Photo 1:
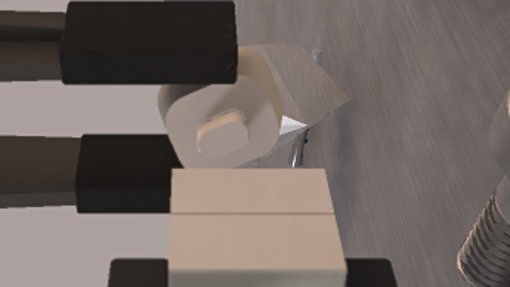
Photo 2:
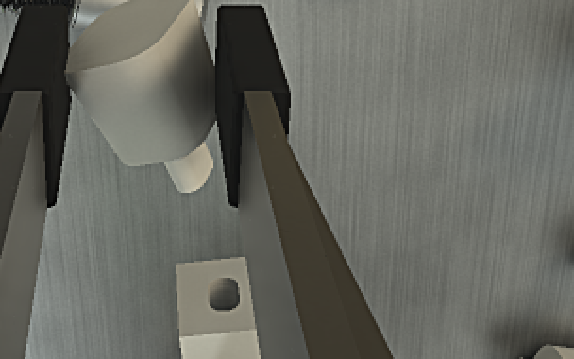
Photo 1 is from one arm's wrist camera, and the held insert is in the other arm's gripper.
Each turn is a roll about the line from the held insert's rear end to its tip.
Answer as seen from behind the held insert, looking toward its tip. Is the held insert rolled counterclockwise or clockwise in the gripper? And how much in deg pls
clockwise, 24°
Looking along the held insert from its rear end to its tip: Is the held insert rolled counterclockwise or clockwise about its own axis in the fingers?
clockwise
